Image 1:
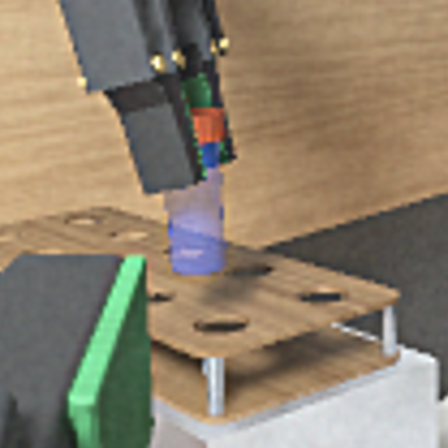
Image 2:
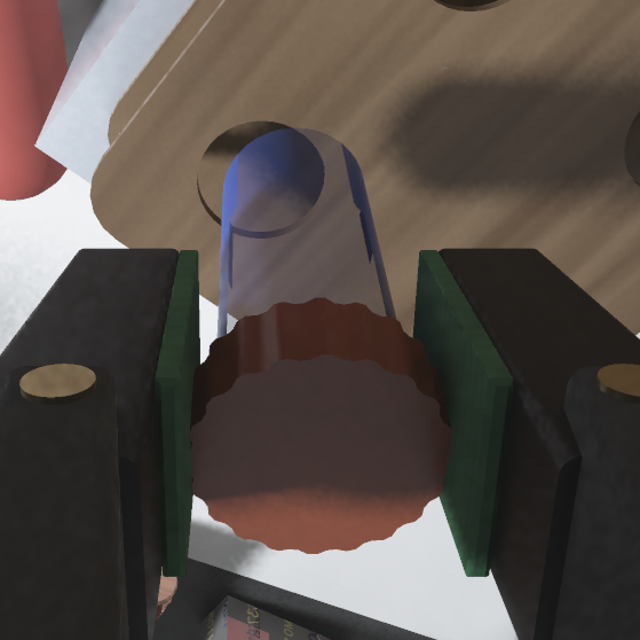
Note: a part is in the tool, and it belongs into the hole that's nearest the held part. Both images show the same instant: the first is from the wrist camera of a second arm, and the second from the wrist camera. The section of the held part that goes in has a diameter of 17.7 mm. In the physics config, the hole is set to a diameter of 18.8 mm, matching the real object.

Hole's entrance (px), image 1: (221, 324)
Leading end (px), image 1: (199, 269)
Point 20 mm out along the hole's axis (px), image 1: (217, 264)
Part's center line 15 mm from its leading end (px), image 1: (196, 223)
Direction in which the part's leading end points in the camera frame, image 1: [0.05, 0.94, 0.34]
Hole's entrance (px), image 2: (261, 182)
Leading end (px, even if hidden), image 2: (293, 191)
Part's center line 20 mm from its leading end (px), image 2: (301, 274)
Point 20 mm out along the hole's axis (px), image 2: (263, 251)
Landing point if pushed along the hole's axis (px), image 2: (288, 135)
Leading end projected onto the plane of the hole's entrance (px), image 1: (203, 319)
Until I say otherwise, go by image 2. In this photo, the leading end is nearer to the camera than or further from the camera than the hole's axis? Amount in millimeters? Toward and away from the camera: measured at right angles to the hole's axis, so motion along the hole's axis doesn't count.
Nearer, 7 mm
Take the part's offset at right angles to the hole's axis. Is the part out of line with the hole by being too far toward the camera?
Yes
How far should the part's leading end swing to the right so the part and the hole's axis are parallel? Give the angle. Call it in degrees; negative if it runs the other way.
0
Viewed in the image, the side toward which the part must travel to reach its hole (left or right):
Left
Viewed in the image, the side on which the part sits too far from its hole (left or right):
Right
